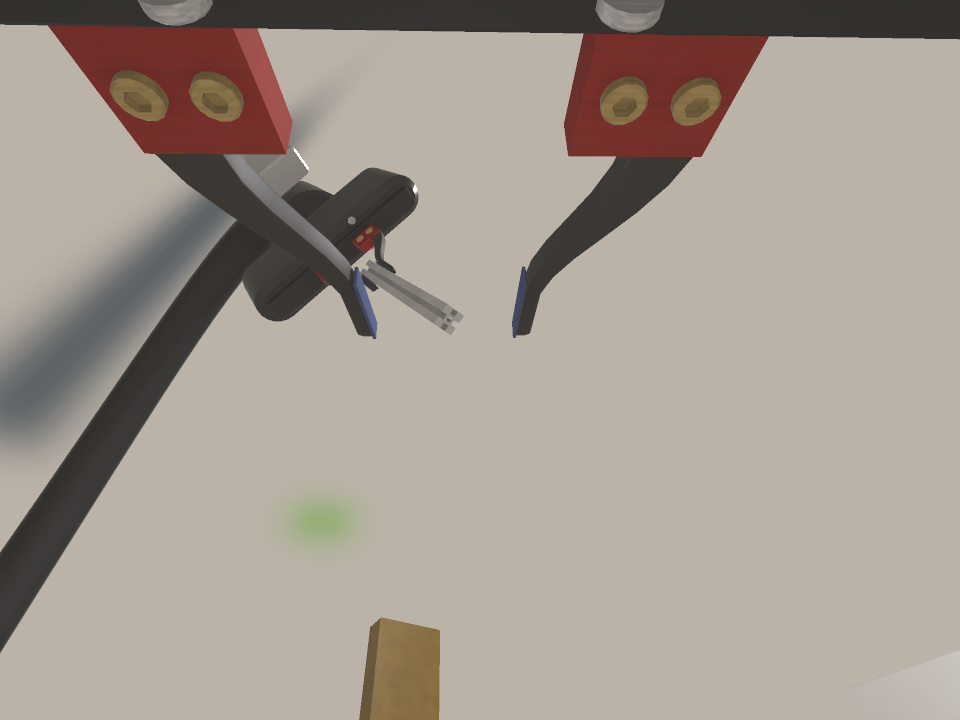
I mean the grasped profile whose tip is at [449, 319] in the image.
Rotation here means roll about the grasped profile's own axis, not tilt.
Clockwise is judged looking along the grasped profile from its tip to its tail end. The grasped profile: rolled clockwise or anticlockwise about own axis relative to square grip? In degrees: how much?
15 degrees anticlockwise
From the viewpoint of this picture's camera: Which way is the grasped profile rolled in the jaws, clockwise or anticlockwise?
anticlockwise
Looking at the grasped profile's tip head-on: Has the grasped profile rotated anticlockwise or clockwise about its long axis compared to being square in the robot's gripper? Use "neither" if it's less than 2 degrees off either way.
anticlockwise
